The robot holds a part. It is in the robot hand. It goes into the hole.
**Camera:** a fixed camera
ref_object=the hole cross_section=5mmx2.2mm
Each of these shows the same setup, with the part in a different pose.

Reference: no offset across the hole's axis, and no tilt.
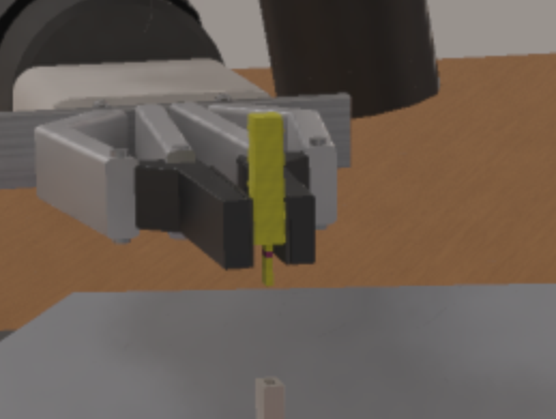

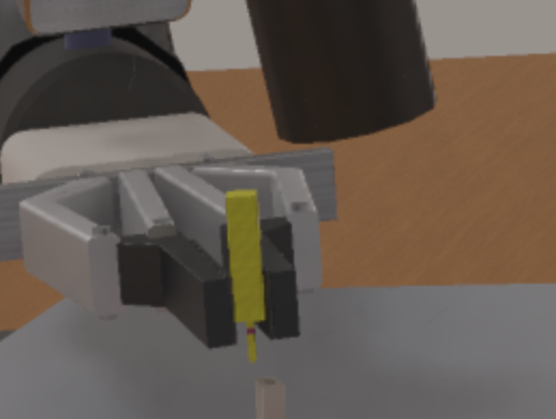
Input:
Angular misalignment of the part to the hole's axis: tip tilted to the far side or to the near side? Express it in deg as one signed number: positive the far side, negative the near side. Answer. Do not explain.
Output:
1
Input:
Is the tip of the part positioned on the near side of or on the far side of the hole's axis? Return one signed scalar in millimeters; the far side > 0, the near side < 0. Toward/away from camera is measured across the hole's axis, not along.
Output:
2.5
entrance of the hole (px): [269, 382]
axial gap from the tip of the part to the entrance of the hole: 4.7 mm
